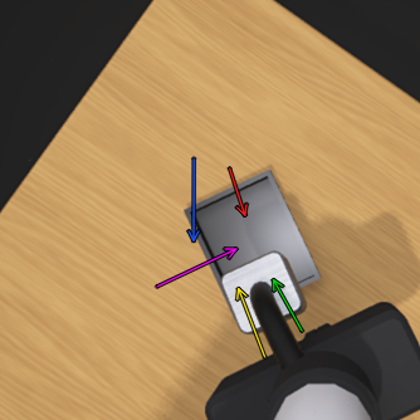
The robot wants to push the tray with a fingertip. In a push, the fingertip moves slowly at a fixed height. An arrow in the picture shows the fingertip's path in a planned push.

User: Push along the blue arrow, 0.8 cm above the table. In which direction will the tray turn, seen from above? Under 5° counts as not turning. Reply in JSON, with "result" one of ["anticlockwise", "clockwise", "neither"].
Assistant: {"result": "anticlockwise"}
